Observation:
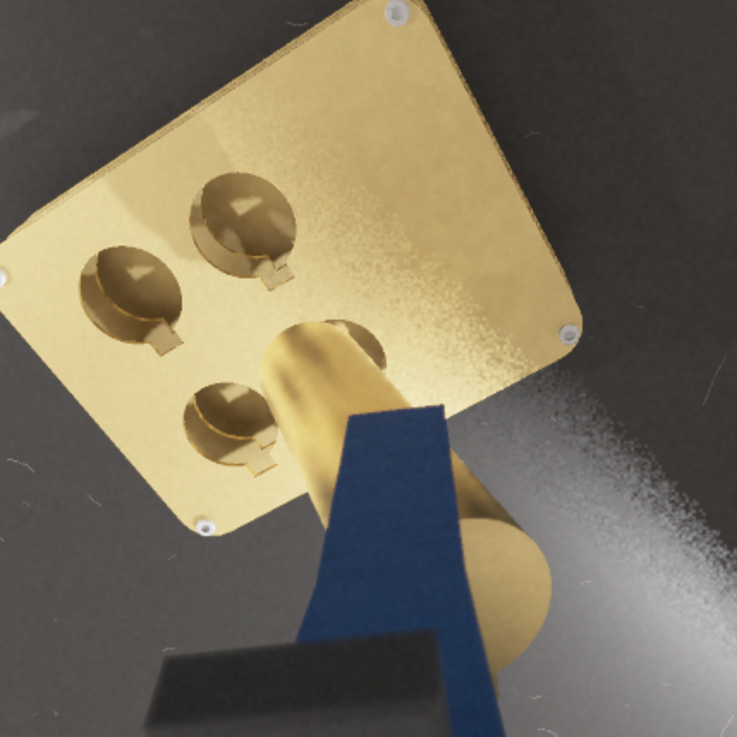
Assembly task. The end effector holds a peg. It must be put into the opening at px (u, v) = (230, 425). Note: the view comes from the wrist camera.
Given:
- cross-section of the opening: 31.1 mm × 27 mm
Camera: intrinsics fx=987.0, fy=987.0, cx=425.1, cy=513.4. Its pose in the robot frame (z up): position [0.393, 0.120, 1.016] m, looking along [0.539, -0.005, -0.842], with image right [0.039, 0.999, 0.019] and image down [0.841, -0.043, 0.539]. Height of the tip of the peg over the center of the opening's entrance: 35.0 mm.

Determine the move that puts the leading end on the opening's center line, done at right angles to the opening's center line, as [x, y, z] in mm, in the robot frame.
[30.5, -29.2, 0.0]
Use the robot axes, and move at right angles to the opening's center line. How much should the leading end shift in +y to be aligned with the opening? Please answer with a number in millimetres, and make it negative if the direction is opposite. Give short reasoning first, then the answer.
Move right ≈ -17.1 mm, along [0.34, 0.94, 0.00]
Move away from the camera ≈ 38.6 mm, along [0.94, -0.34, 0.00]
y: -17.1 × 0.94 + 38.6 × -0.34 = -29.2 mm
Answer: -29.2
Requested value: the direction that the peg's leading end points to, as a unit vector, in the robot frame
[0.13, -0.26, -0.96]
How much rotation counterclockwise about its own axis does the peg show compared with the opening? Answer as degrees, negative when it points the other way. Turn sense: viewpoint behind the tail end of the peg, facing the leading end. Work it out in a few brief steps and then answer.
Across its leading end, its midline runs from x=261, y=385 to x=364, y=363
Matched to the opening, that would run from x=269, y=404 to x=356, y=344
So it's rolled about 23° clockwise
Answer: -23
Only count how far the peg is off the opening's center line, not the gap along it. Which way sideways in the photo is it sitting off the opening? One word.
right
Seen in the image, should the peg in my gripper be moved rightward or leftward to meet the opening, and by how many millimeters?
Leftward, 17.1 mm
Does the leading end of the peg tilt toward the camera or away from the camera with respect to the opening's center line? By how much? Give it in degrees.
13° away
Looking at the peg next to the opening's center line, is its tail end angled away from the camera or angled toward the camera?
Toward
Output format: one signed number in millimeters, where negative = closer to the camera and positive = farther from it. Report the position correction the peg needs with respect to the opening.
38.6
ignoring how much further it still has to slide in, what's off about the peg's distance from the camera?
it's too close
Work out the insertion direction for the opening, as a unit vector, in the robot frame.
[0.00, 0.00, -1.00]
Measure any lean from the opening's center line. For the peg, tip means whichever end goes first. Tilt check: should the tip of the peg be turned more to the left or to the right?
right
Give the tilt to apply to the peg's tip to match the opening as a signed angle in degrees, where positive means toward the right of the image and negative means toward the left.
+12°
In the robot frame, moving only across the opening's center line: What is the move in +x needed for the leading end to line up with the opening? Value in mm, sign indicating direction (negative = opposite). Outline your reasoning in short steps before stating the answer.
Move right ≈ -17.1 mm, along [0.34, 0.94, 0.00]
Move away from the camera ≈ 38.6 mm, along [0.94, -0.34, 0.00]
x: -17.1 × 0.34 + 38.6 × 0.94 = 30.5 mm
Answer: 30.5
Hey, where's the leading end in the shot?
x=313, y=374
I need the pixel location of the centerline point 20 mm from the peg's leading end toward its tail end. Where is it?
x=329, y=398
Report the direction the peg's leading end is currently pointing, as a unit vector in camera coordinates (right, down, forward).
[-0.28, -0.39, 0.88]
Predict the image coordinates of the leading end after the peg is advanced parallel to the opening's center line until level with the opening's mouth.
x=323, y=319
